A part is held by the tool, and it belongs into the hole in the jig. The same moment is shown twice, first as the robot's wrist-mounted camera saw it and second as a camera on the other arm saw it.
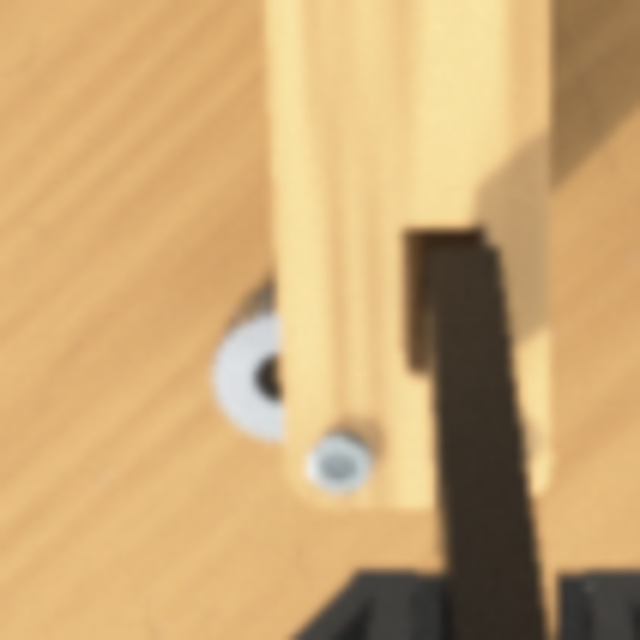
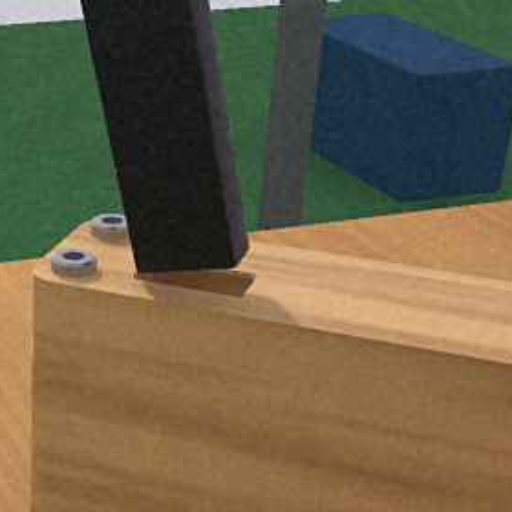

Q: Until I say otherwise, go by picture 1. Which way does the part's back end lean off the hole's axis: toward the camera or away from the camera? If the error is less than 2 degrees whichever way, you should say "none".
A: Away
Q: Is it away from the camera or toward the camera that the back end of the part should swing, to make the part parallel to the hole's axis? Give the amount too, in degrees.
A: 13 degrees toward
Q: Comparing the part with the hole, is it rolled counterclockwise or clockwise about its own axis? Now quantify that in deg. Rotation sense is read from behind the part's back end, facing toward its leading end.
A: 1 degree clockwise
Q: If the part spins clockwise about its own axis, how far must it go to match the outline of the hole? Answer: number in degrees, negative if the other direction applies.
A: -1
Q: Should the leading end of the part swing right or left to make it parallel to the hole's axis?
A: Right
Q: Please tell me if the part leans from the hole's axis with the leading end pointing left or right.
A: Left
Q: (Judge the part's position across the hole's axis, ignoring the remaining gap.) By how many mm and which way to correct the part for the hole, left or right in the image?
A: 1.7 mm left
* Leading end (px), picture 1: (463, 311)
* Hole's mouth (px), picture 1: (446, 301)
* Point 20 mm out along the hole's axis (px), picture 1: (440, 367)
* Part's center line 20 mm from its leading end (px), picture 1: (474, 426)
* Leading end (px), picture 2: (193, 260)
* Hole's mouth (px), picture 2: (195, 276)
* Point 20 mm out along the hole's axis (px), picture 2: (206, 135)
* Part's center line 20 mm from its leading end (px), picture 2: (166, 118)
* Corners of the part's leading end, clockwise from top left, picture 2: (152, 252), (250, 246), (235, 268), (135, 273)
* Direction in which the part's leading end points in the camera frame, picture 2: [0.23, 0.86, 0.45]
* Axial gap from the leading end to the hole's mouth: 3.0 mm
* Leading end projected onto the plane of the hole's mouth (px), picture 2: (191, 280)
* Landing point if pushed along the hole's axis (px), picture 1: (463, 302)
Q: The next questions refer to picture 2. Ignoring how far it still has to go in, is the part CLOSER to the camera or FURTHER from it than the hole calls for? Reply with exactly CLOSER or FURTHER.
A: CLOSER
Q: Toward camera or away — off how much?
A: 1.6 mm toward the camera.
